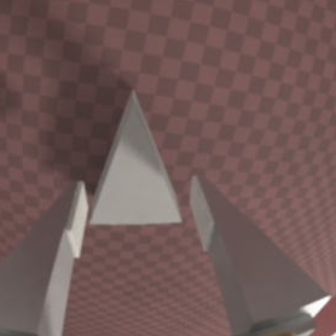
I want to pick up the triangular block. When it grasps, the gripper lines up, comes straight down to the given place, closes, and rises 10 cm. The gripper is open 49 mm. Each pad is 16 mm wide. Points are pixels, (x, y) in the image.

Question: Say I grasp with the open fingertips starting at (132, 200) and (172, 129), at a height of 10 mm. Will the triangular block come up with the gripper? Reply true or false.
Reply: false
